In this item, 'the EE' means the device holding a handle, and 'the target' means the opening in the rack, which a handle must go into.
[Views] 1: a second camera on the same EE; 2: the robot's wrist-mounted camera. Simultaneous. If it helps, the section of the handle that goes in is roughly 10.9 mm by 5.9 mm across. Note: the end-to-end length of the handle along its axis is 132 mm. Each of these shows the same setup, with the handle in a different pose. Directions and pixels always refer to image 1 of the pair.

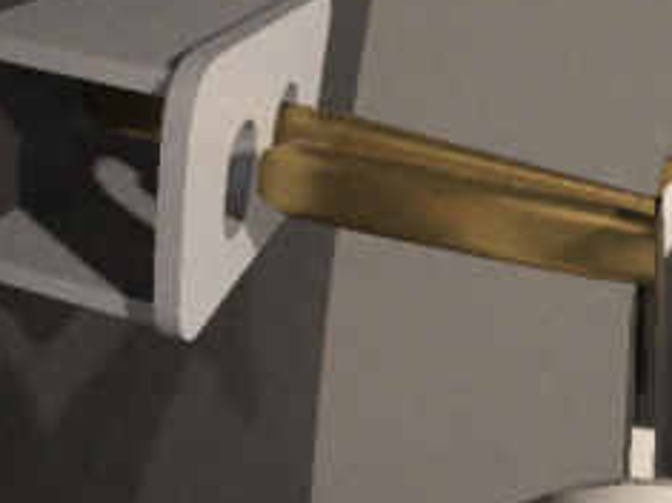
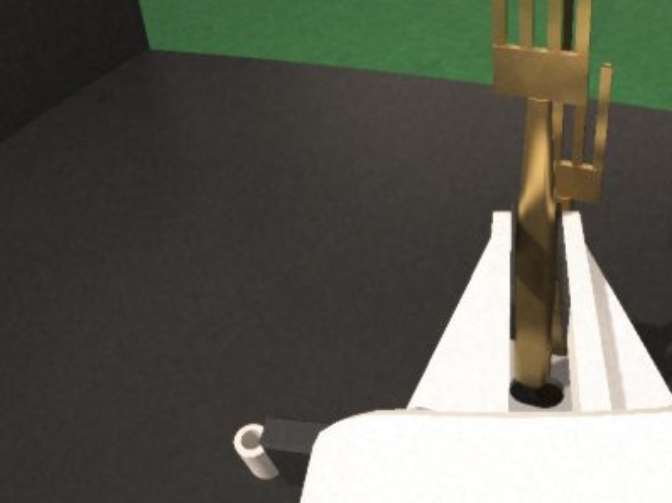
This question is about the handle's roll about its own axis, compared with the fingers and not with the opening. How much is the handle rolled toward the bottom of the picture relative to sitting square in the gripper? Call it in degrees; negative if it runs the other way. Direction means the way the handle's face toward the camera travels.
-17
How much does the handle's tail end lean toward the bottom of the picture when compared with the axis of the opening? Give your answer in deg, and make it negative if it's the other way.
0
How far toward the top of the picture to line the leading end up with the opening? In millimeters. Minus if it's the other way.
-2
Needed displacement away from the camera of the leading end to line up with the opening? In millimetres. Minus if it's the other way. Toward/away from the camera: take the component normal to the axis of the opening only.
+1
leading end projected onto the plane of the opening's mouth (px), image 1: [241, 167]

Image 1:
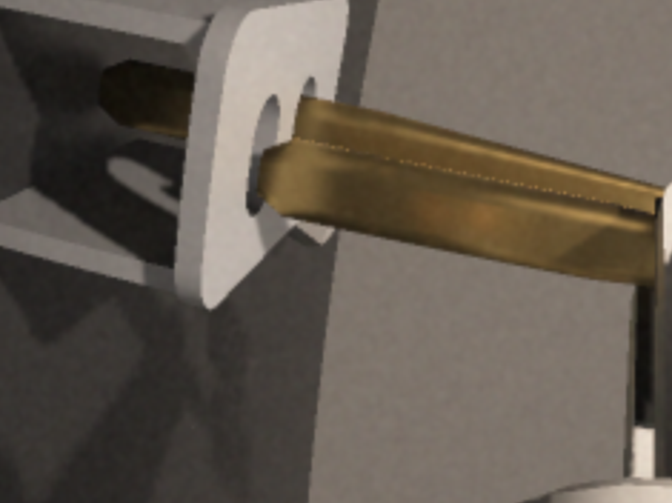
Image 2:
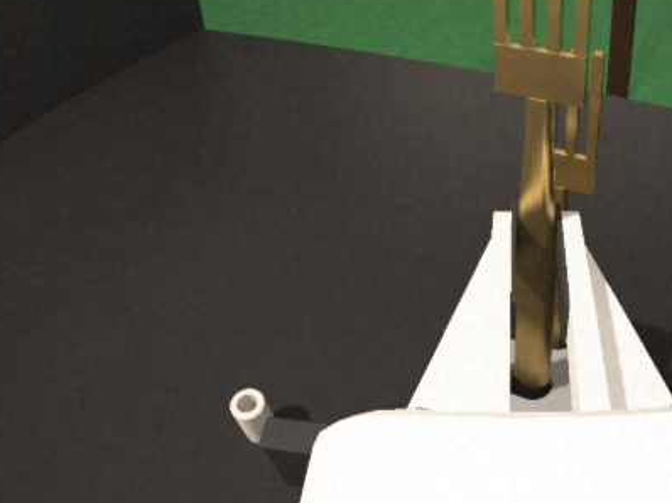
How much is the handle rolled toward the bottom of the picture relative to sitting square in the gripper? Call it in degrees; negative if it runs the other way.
-24
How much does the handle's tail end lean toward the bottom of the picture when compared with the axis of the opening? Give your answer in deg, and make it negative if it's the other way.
0
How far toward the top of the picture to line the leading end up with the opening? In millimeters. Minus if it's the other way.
+2
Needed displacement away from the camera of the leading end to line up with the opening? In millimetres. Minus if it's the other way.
-1
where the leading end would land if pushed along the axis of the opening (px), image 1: [261, 171]

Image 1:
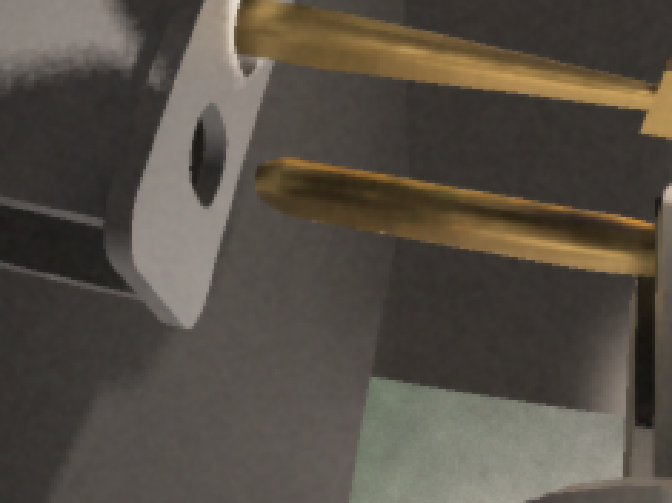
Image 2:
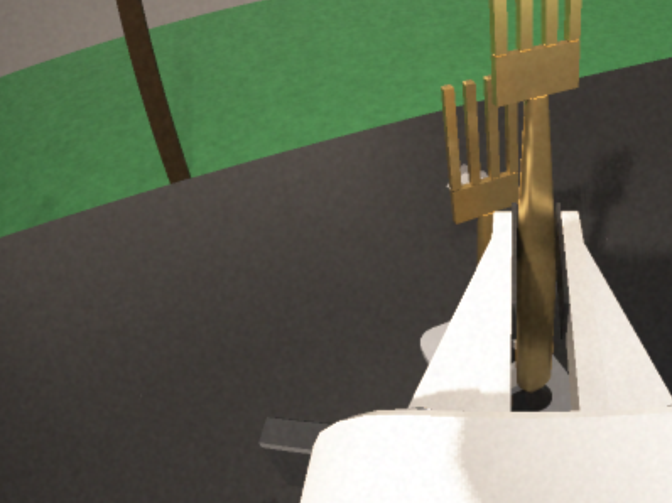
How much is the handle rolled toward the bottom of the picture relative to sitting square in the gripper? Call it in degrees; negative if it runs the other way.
+29
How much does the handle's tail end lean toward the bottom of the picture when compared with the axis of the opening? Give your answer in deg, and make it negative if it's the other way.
0
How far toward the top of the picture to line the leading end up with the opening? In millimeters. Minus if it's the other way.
+2
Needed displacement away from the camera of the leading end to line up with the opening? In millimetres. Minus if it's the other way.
-1
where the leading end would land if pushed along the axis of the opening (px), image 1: [208, 171]

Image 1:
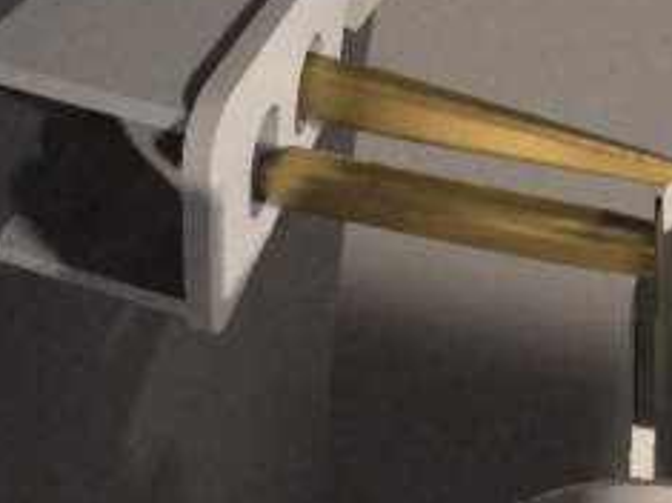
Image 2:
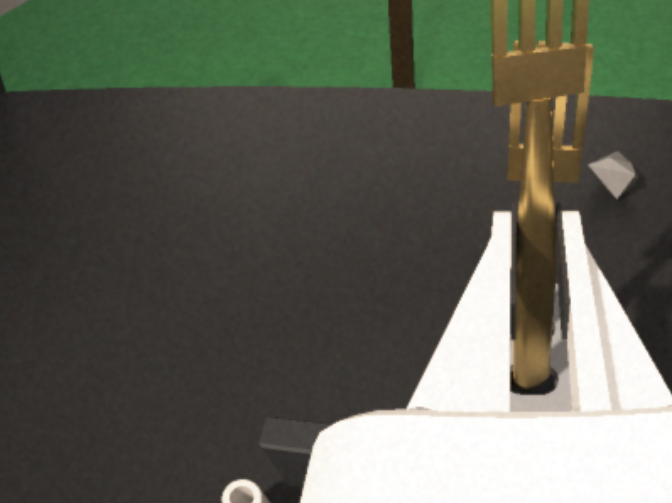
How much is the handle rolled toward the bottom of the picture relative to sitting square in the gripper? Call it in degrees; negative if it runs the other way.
+20
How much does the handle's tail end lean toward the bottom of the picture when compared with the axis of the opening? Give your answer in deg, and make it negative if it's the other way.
-2
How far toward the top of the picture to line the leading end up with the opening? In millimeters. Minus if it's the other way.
+1
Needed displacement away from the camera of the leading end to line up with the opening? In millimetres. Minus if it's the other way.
+1
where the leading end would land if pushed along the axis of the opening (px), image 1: [260, 170]

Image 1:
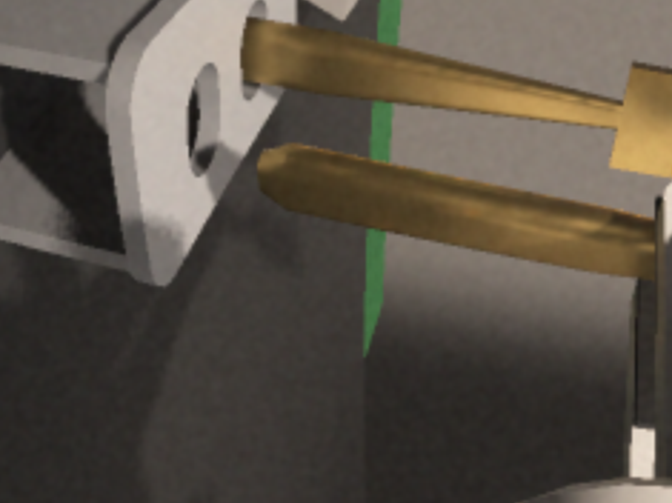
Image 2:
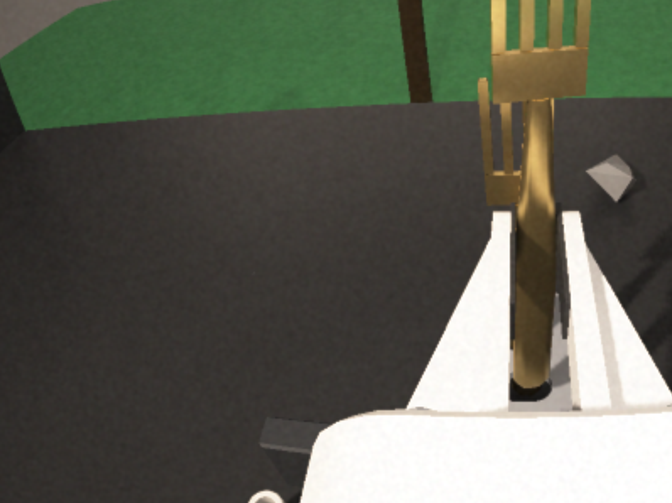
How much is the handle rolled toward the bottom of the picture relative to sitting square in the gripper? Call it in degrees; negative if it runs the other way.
+12
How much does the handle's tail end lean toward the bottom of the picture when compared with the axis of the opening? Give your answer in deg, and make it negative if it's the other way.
+1
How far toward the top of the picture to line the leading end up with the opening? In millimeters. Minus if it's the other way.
+5
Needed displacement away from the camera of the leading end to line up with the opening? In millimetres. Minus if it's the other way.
+4
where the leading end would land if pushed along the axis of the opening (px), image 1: [187, 156]
